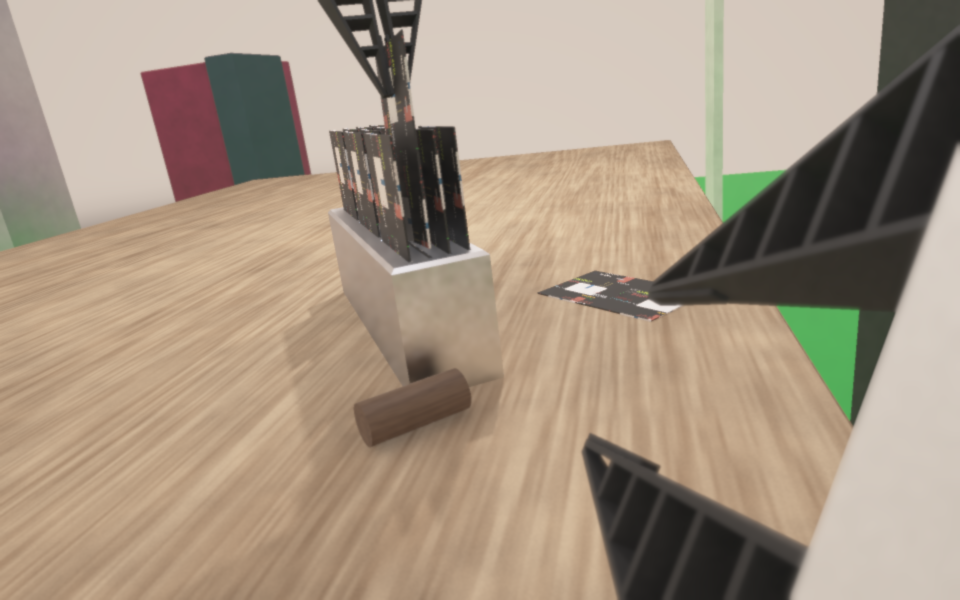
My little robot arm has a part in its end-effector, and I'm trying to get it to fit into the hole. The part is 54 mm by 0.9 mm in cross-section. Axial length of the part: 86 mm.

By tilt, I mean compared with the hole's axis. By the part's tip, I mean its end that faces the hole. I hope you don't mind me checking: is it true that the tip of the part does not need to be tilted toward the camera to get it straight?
Yes

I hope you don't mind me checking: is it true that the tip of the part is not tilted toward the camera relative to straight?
No

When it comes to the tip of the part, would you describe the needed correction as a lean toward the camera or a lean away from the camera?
Away
